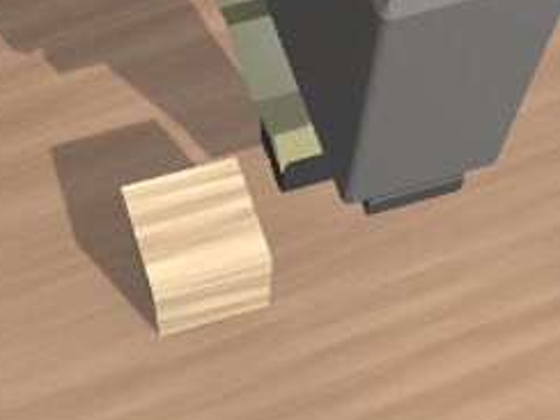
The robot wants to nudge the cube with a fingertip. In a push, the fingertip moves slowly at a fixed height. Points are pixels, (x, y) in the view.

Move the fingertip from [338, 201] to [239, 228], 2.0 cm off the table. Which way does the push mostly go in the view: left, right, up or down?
left

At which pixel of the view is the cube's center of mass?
[196, 248]

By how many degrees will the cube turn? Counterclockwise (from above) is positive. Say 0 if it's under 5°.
0
